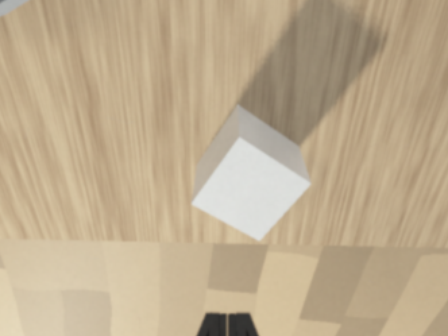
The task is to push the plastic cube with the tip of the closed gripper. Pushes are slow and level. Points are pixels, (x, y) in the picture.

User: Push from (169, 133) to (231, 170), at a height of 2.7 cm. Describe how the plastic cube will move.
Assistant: It slides along with almost no turn.
